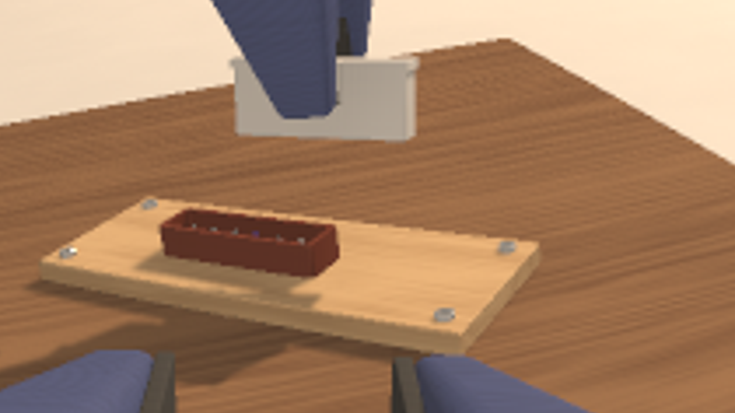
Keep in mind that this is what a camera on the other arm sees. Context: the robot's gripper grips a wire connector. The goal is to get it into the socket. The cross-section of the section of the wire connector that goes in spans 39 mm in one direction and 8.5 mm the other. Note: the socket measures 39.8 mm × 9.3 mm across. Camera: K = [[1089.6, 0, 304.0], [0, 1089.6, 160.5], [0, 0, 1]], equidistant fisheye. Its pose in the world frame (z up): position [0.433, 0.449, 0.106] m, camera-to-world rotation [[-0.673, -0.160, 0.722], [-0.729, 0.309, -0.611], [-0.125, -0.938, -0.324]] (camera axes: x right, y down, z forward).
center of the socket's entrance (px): [244, 225]
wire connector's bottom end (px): [324, 135]
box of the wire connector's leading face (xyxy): [235, 129, 415, 141]
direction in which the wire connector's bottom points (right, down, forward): [0.02, 0.99, 0.17]
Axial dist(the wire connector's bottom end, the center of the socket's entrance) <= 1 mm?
no
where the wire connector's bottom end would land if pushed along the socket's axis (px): [334, 218]
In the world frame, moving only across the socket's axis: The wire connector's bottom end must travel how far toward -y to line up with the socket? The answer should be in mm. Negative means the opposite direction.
-14.0
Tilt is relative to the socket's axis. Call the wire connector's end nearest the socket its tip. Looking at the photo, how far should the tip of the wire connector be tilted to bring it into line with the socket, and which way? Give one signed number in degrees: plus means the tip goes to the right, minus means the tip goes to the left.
7°
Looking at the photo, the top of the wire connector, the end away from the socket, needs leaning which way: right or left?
left
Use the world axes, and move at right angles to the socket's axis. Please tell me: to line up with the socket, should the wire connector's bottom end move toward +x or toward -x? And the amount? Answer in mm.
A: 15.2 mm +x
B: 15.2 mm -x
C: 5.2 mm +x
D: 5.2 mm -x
A
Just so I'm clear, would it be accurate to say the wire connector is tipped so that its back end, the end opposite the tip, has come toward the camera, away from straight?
No
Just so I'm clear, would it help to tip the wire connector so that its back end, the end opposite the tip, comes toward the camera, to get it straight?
Yes
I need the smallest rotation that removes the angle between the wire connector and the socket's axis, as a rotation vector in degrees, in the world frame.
[-11, -3, 0]
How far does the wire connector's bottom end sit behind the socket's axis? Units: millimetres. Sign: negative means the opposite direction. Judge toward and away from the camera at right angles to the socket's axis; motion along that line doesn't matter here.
-3.1
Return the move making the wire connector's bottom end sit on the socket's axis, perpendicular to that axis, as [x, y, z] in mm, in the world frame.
[15.2, 14.0, 0.0]
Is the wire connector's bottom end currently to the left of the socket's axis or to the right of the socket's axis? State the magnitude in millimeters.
20.4 mm right
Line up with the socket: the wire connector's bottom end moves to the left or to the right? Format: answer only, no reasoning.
left
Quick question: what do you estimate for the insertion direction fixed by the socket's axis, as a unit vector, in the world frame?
[0.00, 0.00, -1.00]
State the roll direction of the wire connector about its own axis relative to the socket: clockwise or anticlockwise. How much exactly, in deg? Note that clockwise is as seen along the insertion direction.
12 degrees anticlockwise
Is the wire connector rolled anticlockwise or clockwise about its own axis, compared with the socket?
anticlockwise
